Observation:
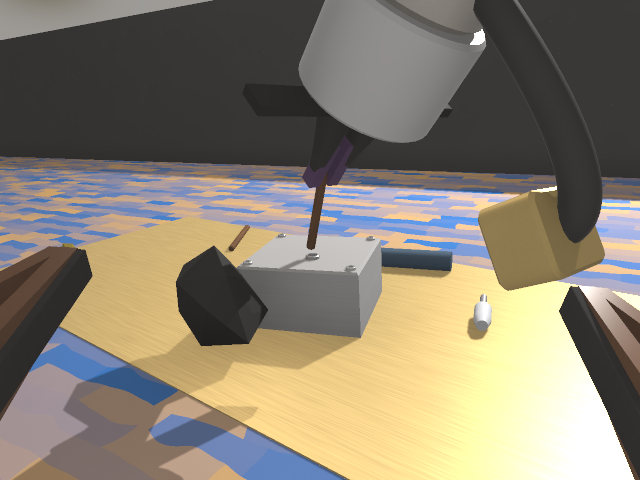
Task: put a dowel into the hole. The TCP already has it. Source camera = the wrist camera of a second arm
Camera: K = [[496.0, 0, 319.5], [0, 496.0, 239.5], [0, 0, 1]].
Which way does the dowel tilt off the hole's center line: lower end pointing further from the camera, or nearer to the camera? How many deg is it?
Further, 9°
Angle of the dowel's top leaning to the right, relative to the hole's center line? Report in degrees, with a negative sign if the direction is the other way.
+12
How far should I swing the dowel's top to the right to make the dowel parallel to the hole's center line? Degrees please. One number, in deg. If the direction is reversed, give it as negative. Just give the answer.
-12
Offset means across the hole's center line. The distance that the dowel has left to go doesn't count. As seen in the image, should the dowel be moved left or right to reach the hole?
Right
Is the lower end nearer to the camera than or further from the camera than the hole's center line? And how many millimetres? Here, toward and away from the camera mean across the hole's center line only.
Further, 1 mm
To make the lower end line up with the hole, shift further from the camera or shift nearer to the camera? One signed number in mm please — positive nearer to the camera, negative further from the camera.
+1
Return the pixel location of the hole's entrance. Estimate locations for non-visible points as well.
[312, 254]
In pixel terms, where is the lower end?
[310, 248]
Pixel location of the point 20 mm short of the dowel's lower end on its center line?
[315, 217]
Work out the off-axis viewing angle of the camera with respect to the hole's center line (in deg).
71°
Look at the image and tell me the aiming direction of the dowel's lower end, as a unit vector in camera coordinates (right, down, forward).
[-0.16, 0.89, 0.42]
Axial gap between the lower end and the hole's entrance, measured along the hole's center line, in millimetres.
4 mm
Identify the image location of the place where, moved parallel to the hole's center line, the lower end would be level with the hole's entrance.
[310, 254]
